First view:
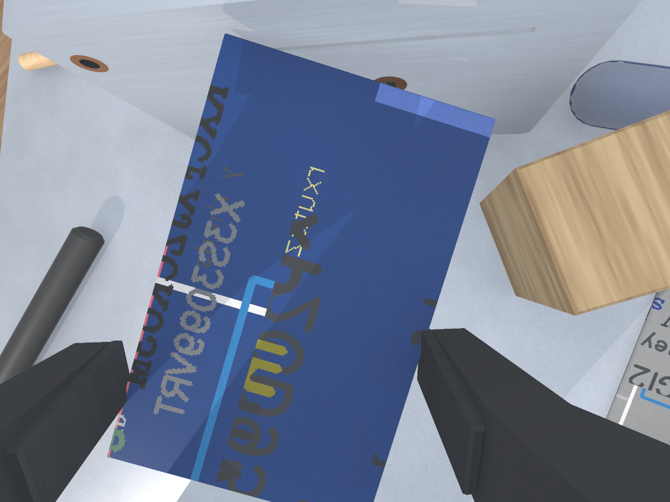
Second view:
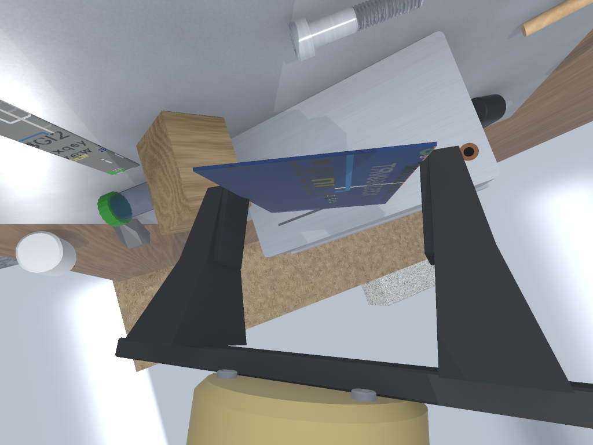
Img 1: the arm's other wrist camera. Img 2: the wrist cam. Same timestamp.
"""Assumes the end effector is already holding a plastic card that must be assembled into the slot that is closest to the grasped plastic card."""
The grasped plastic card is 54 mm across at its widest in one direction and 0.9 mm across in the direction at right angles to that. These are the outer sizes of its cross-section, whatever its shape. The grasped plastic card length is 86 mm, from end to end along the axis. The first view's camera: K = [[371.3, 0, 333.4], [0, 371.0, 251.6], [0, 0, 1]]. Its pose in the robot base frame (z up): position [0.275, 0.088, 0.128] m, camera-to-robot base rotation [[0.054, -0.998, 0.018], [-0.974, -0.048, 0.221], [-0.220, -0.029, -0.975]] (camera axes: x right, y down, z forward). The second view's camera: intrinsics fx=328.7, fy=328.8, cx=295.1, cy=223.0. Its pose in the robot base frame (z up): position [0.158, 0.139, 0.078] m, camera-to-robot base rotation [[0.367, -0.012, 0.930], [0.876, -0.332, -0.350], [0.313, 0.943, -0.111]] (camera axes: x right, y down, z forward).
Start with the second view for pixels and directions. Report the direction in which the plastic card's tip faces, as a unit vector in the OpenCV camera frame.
[0.14, 0.08, 0.99]

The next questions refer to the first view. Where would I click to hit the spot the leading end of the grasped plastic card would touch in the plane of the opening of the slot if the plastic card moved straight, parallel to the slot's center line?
(364, 37)

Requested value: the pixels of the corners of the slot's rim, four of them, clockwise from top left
(255, 49), (528, 28), (526, 32), (258, 52)

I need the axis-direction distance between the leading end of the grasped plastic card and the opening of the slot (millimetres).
7.6 mm

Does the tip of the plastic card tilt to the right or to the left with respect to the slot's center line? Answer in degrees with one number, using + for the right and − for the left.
14

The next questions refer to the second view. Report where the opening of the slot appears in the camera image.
(324, 207)

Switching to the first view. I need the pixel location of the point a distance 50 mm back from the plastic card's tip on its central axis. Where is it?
(288, 324)

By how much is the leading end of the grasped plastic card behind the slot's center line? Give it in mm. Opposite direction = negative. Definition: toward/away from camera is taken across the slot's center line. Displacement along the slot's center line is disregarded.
-1.2

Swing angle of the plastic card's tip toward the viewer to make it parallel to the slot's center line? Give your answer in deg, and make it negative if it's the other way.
-3

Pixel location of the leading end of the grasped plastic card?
(362, 77)

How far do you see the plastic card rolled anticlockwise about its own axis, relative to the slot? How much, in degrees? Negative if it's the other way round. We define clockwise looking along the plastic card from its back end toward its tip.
-15

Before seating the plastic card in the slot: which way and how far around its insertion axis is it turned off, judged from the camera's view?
clockwise 15°

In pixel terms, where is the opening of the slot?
(381, 41)

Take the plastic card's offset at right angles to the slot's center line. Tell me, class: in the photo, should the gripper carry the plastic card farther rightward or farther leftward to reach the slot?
It should carry it farther rightward.

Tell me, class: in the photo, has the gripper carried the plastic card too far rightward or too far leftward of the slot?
It has carried it too far leftward.

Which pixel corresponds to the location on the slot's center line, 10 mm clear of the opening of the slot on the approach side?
(379, 92)

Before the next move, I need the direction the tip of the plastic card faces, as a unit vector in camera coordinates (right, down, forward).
[0.29, -0.96, -0.05]

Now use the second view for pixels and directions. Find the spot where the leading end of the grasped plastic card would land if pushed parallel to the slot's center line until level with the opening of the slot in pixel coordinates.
(331, 208)

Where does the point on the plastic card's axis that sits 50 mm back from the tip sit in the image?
(319, 187)

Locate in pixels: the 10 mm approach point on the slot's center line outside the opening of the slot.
(318, 206)

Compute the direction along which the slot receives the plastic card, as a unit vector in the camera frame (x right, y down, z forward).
[0.37, -0.01, 0.93]

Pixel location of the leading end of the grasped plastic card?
(327, 207)
